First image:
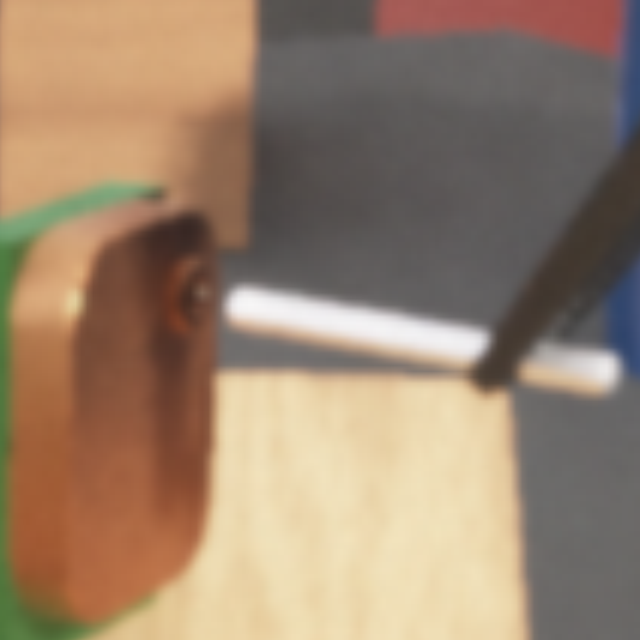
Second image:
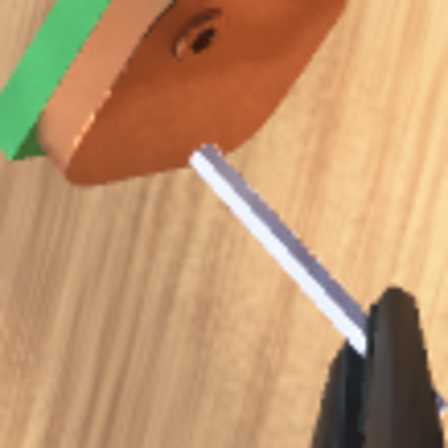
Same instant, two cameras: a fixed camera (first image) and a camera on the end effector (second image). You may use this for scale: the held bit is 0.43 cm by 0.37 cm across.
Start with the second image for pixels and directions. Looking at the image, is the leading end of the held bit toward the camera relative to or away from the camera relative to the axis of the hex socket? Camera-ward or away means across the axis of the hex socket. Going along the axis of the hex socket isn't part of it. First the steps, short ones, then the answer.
The second image: tip at (200, 152), hex socket at (203, 40)
The first image: tip at (236, 307), hex socket at (195, 296)
Let g be the gap along the axis, d the offset away from the second image's camera, and s the offset to the right in the second image
s ≈ -10.4 mm
In the second image it looks 11.1 mm out along the axis: 0.89 g + 0.45 d + 0.01 s = 11.1
In the first image it looks 0.7 mm across the axis (down is positive): 0.95 d + 0.31 s = 0.7
Solving: g = 10.5 mm, d = 4.1 mm
Answer: away

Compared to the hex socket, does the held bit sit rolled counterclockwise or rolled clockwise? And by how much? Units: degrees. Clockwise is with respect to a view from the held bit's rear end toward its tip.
Hard to tell from this view: probably between 30° clockwise and 11° counterclockwise. I'd look again from closer, or from another side.

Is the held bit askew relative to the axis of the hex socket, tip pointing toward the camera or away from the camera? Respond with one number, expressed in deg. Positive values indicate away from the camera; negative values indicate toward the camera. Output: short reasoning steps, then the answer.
If it were straight, the held bit would be seen about 67° from end-on
It's seen about 70° from end-on
Its rear end leans 70 - 67 = 3° away from the camera, so its tip points toward the camera
Answer: -3
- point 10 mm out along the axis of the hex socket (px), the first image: (271, 305)
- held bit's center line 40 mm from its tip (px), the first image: (557, 365)
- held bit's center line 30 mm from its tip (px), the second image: (348, 316)
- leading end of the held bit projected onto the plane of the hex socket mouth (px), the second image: (155, 100)
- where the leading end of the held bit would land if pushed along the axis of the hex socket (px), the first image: (155, 297)
